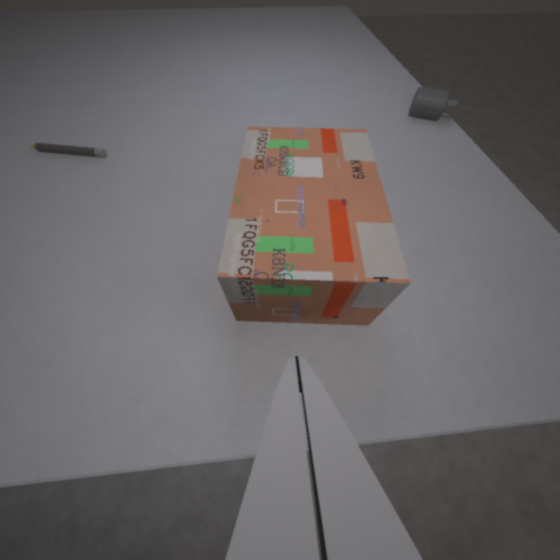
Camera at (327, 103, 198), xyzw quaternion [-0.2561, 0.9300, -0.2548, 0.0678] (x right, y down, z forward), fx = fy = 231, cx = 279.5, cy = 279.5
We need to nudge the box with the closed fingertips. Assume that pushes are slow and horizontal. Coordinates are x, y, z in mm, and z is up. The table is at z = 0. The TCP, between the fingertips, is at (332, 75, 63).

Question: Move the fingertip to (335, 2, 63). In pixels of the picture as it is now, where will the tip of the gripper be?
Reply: (341, 266)

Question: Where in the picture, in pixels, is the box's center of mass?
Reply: (304, 220)

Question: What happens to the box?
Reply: It slides, and turns counterclockwise by about 5° (seen from above).

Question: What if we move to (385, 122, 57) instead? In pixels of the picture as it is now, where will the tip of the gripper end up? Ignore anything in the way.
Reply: (171, 388)

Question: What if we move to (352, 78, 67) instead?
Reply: (262, 344)

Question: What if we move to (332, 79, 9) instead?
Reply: (288, 380)

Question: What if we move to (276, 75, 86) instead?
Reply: (419, 420)

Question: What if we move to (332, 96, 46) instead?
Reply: (276, 399)

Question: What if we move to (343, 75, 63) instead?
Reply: (279, 350)

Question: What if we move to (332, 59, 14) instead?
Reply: (302, 355)
